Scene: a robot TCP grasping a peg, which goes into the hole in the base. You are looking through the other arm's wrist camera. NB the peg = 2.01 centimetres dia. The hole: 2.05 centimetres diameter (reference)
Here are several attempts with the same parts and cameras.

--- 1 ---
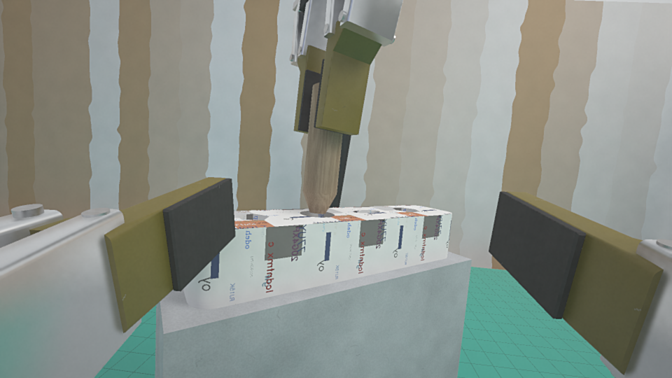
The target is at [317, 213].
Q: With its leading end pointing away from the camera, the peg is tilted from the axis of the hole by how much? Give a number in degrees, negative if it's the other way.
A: -5
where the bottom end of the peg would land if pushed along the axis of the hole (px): [317, 213]

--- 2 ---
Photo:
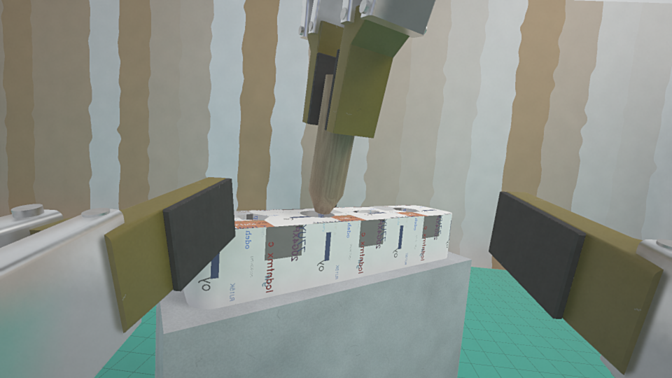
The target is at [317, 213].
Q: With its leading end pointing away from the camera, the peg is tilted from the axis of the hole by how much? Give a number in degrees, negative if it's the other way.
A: 11
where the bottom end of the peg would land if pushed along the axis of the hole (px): [322, 214]

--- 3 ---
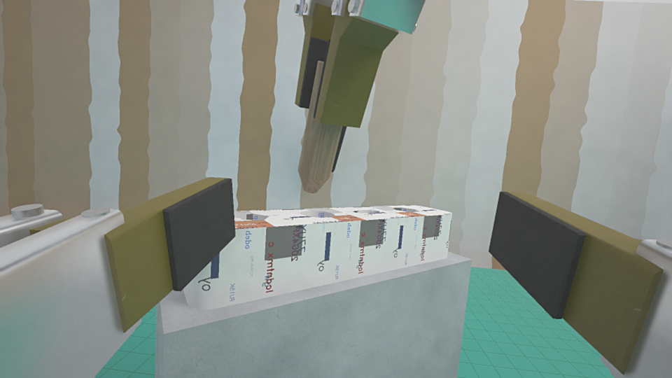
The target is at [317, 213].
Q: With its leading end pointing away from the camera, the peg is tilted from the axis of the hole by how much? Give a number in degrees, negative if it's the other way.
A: 20
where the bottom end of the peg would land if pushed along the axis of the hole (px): [309, 209]

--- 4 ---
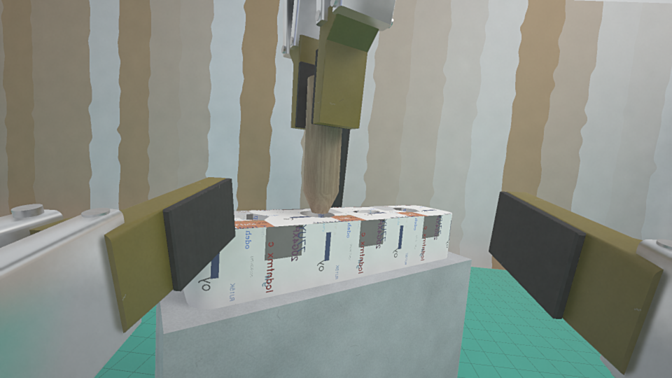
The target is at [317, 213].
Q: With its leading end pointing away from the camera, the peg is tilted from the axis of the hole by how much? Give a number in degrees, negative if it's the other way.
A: -1
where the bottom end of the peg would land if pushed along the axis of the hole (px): [319, 215]

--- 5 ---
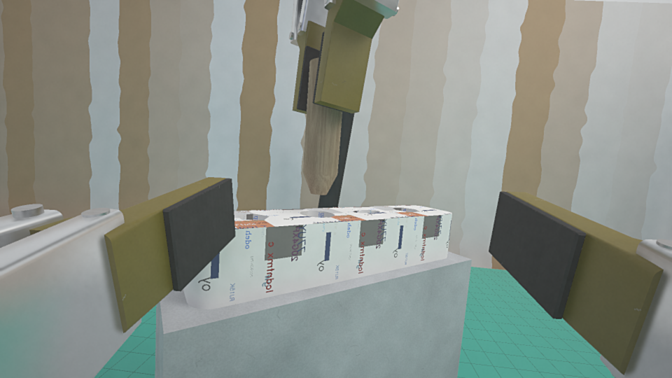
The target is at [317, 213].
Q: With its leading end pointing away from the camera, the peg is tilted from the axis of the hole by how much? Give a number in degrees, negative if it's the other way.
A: 0
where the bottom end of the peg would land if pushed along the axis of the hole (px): [317, 213]

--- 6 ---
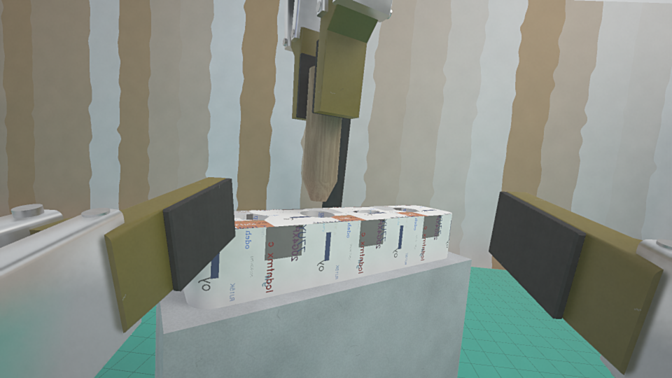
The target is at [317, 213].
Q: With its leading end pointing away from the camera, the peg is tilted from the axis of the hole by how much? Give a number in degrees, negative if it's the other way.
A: 0
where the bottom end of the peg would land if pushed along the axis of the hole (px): [317, 213]

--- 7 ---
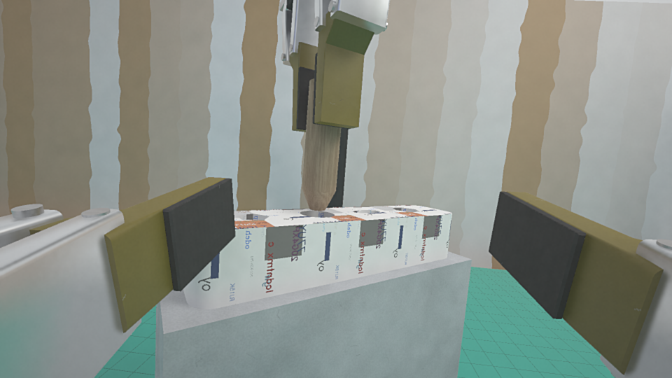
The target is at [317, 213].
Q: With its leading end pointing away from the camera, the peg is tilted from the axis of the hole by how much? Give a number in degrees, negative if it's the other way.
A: 0
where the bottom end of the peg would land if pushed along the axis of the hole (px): [317, 213]

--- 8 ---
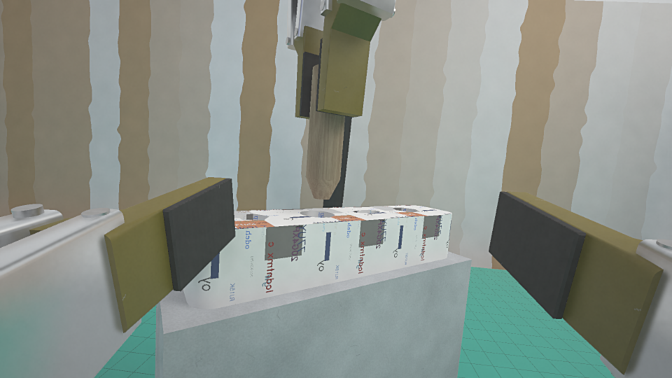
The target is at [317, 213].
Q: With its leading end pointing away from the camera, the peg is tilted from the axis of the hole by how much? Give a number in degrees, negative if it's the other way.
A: 0
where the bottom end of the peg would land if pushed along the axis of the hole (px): [320, 213]
